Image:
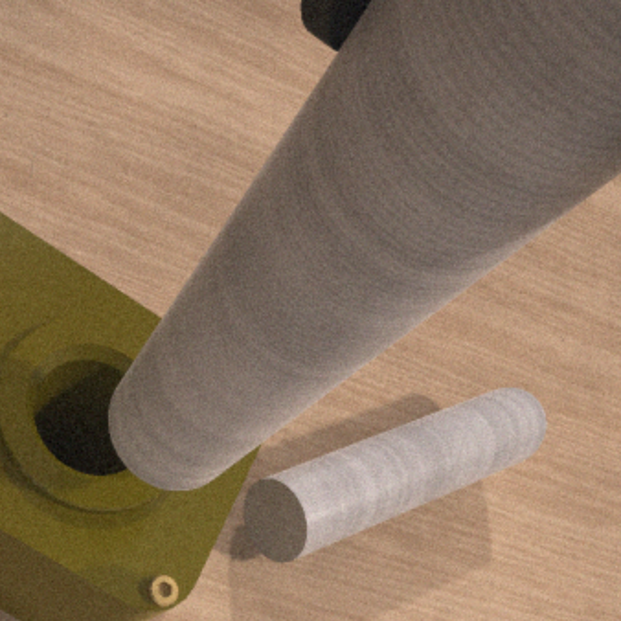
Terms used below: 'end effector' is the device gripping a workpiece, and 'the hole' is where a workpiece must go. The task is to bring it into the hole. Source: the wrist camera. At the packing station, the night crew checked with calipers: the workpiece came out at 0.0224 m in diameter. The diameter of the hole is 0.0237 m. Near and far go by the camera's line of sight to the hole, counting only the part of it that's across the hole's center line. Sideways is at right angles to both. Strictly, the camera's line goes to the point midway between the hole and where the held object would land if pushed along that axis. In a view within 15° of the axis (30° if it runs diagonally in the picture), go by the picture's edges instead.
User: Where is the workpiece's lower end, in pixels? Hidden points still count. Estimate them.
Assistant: [173, 424]
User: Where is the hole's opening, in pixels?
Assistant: [96, 411]
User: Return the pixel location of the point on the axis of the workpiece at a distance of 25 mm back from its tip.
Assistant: [254, 338]
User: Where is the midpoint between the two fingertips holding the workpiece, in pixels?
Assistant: [491, 139]
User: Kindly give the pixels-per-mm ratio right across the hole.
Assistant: 5.4
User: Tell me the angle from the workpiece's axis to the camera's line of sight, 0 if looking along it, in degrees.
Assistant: 33.6
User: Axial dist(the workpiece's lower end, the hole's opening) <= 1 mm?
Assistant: No
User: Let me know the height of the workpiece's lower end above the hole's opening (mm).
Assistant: 15.0
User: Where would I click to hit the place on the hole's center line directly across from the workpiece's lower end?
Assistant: [127, 364]
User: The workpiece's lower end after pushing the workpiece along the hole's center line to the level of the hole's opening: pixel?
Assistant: [137, 464]
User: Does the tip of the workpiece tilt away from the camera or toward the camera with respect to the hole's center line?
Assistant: Away
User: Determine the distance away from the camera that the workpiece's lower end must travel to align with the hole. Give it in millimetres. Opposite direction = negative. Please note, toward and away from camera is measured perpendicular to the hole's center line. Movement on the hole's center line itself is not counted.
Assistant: 3.4
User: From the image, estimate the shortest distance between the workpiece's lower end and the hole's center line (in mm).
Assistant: 12.5
